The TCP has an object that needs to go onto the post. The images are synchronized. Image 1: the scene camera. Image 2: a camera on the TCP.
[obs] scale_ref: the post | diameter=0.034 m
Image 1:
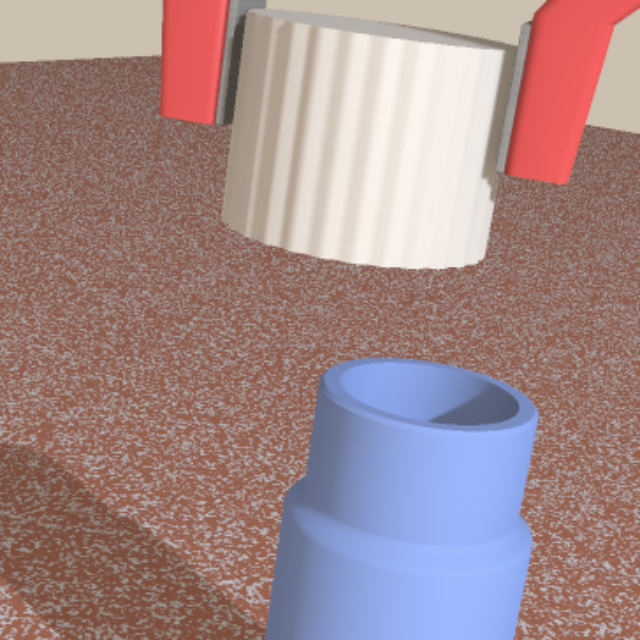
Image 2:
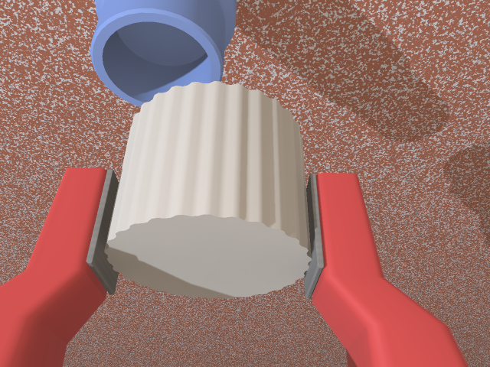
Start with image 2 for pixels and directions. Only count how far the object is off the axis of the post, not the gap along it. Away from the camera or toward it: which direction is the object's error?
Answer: Away from the camera.
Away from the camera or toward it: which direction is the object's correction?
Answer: Toward the camera.
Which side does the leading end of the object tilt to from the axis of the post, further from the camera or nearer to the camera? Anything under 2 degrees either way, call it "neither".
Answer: neither
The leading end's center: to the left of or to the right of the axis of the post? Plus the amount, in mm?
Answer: Right, 16.7 mm
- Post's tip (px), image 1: x=429, y=392
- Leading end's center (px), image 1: x=352, y=233
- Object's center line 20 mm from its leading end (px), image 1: x=372, y=104
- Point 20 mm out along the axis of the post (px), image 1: x=450, y=266
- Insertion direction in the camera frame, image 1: [-0.12, 0.94, 0.31]
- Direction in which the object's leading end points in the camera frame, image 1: [-0.13, 0.94, 0.30]
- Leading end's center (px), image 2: x=217, y=144
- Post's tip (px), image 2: x=157, y=68
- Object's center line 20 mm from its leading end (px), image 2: x=212, y=216
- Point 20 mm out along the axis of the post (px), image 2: x=147, y=126
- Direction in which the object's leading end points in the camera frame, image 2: [0.02, -0.83, 0.56]
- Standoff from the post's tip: 21.3 mm
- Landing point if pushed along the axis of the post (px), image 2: x=220, y=83
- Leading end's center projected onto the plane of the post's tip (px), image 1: x=333, y=363
